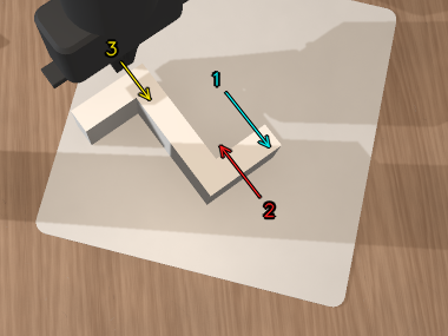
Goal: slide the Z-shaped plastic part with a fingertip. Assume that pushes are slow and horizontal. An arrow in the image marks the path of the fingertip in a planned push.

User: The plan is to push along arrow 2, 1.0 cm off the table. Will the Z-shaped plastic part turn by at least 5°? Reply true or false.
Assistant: true
